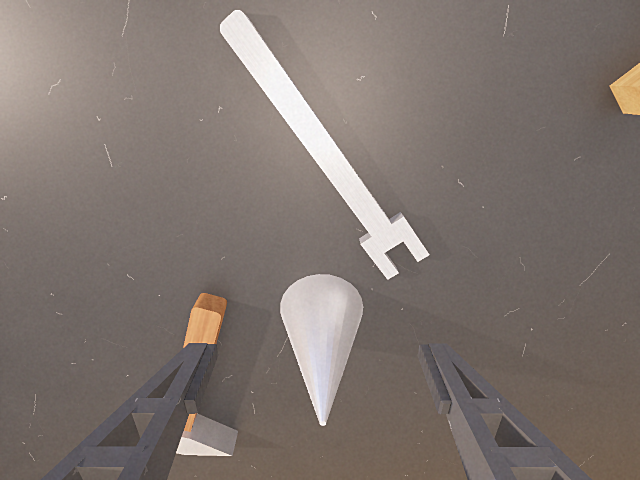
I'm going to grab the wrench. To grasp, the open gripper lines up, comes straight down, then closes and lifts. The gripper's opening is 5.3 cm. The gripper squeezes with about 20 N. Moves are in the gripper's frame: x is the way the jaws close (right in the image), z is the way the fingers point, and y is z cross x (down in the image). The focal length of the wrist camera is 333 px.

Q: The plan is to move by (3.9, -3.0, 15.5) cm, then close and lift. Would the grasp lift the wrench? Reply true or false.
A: false

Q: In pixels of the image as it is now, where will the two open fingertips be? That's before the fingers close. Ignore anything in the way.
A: (338, 139) and (420, 140)

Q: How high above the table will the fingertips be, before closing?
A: 0.5 cm

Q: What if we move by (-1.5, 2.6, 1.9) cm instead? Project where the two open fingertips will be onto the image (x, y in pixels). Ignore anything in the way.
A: (198, 366) and (350, 366)

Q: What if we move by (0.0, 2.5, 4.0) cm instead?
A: (252, 324) and (383, 324)

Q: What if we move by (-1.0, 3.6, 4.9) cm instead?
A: (234, 329) and (354, 330)

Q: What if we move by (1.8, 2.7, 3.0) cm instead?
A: (296, 345) and (435, 345)

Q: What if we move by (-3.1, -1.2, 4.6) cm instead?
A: (163, 235) and (305, 235)

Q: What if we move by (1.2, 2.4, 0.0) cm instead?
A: (268, 409) and (447, 410)

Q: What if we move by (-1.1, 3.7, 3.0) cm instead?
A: (223, 365) and (358, 365)
